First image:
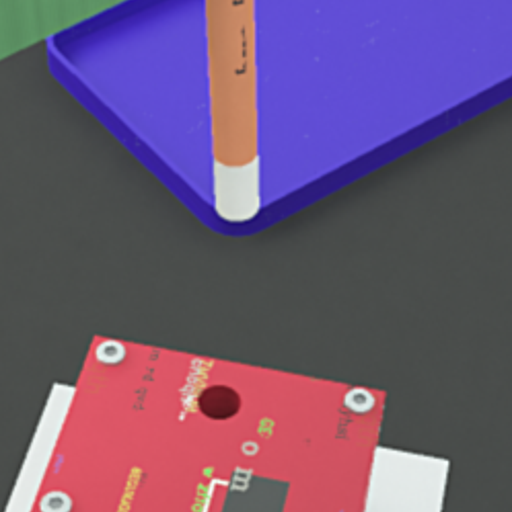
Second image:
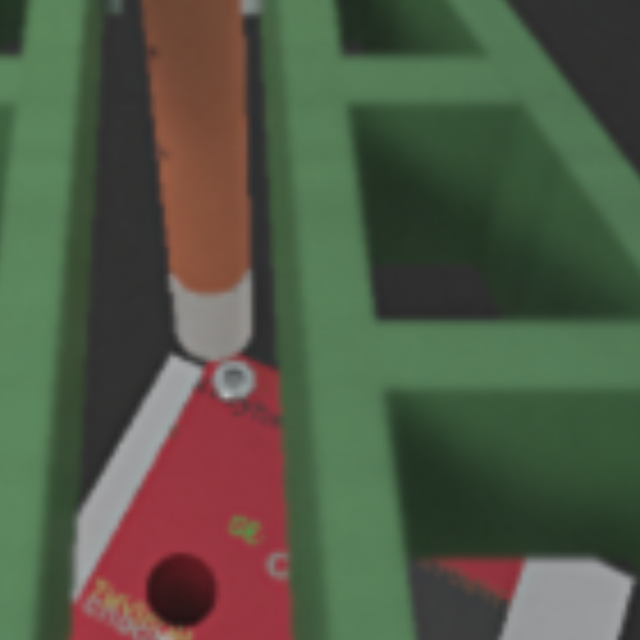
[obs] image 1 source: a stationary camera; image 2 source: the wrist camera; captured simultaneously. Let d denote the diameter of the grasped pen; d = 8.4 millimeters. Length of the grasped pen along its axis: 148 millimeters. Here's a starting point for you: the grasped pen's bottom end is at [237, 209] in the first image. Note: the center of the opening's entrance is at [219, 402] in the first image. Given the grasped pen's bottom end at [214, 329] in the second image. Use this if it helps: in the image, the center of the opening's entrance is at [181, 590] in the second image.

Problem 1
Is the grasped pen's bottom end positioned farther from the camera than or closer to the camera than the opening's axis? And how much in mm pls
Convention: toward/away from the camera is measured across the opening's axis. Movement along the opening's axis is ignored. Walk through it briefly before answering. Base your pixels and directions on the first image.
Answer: The first image: leading end at [237, 209], opening at [219, 402]
The second image: leading end at [214, 329], opening at [181, 590]
Let g be the gap along the axis, d the offset away from the first image's camera, and s the offset to the right in the first image
s ≈ 2.3 mm
In the first image it looks 37.9 mm out along the axis: 0.6 g + 0.8 d = 37.9
In the second image it looks 3.7 mm across the axis (right is positive): -0.96 d + 0.28 s = 3.7
Solving: g = 67.4 mm, d = -3.2 mm
Final answer: closer, 3.2 mm

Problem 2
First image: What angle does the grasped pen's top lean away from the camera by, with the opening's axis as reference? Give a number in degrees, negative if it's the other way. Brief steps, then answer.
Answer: If it were straight, the grasped pen would be seen about 45° from end-on
It's seen about 47° from end-on
Its top leans 47 - 45 = 2° farther from the camera, so its leading end points closer to the camera
Final answer: +2

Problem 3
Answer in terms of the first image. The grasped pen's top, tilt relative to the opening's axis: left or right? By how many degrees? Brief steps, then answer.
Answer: Leading end at [237, 209]
30 mm back along its center line: [232, 89]
If it were straight, that would be at [242, 92]
The difference has a component of 9.5 px left
At about 5.54 px/mm, that's 9.5 / 5.54 = 1.7 mm
Its top leans asin(1.7 / 30) = 3° that way, so its leading end points right
Final answer: left, 3°
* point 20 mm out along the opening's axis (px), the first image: [221, 347]
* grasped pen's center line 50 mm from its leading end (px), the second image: [195, 42]
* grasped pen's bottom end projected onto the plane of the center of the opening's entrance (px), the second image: [207, 580]
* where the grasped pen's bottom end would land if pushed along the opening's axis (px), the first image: [229, 413]

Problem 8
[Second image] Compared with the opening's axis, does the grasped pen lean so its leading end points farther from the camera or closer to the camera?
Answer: farther

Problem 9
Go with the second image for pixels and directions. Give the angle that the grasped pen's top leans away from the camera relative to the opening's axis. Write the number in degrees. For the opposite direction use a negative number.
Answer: -3
